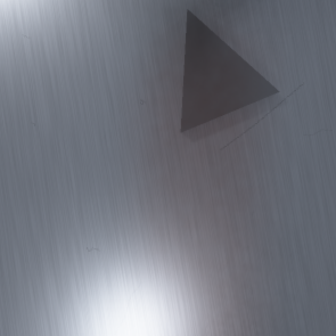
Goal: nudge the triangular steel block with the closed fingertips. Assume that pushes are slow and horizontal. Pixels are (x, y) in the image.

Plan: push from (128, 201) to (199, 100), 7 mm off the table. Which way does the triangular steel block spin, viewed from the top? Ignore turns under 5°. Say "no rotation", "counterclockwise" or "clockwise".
no rotation

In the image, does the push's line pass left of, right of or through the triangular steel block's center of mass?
Through it

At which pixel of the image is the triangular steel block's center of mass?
(215, 78)
